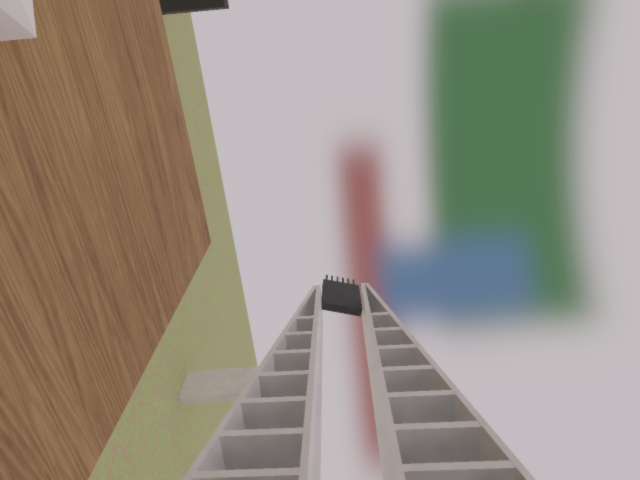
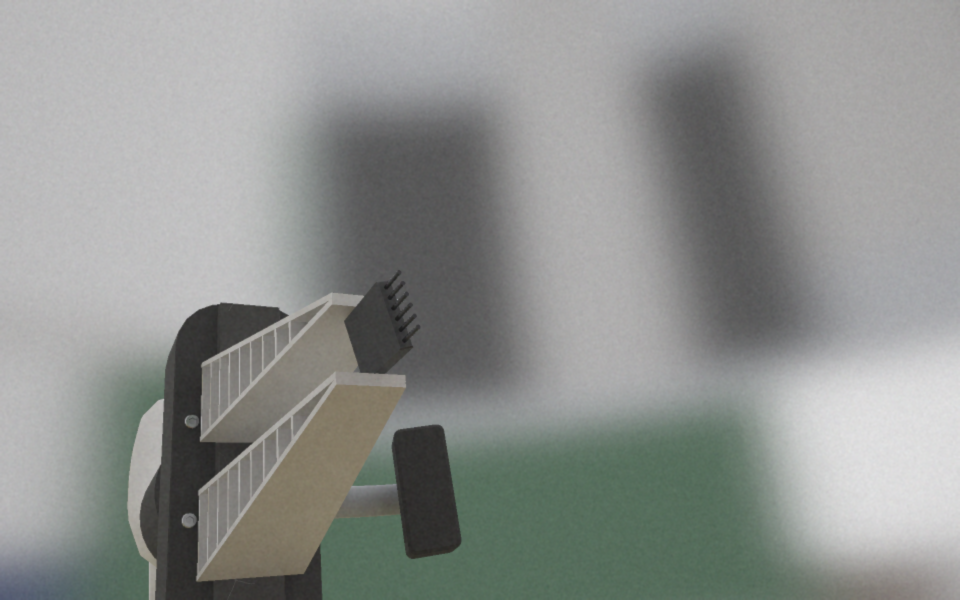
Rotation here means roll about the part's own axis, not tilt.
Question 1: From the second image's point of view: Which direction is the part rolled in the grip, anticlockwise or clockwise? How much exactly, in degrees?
15° anticlockwise
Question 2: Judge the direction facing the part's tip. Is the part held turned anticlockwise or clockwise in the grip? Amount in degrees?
15° anticlockwise
